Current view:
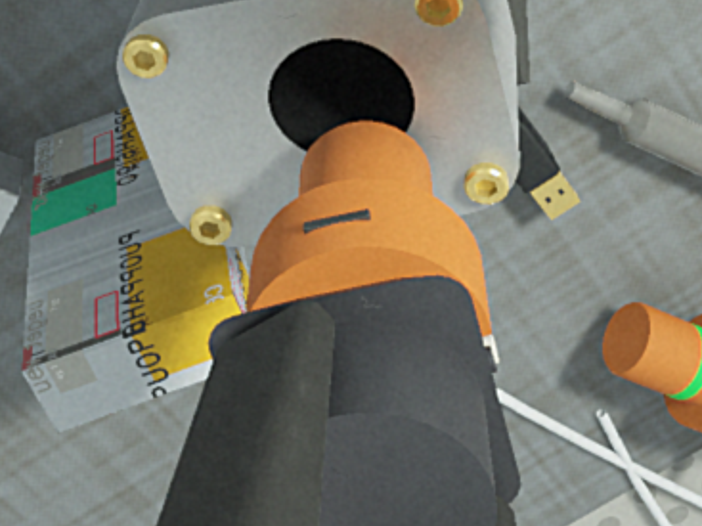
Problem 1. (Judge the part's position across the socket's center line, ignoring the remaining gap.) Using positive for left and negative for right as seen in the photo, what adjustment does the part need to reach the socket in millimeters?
+5 mm
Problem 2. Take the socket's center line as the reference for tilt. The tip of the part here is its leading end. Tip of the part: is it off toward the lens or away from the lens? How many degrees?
Away from the lens, 6°
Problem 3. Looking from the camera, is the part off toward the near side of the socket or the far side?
Far side
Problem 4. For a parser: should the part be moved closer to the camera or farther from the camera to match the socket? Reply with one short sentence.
It should be moved closer to the camera.
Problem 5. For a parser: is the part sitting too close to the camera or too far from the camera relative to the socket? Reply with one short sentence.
It is too far from the camera.
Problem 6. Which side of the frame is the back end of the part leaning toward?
Right
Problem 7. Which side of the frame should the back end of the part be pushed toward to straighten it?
Left
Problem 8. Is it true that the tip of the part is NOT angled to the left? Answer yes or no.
no
